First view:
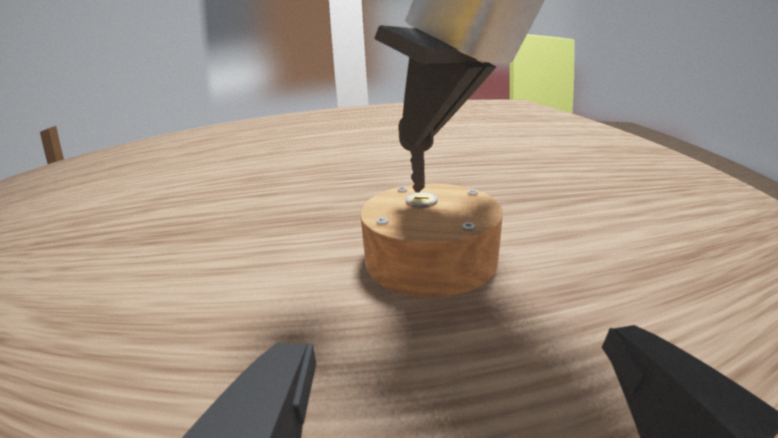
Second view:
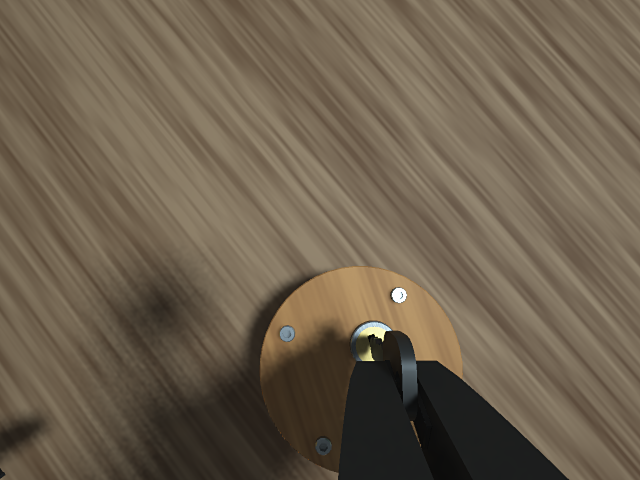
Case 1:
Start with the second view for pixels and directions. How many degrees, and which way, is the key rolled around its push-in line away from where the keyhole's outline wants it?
18° clockwise.

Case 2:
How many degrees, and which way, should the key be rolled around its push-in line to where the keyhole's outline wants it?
18° counterclockwise.

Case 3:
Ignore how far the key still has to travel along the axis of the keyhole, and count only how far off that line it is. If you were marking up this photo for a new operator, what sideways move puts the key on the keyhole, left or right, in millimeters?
Right, 1.1 mm

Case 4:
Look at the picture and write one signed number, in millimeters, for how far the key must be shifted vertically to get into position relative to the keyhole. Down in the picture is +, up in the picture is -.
+1.7 mm
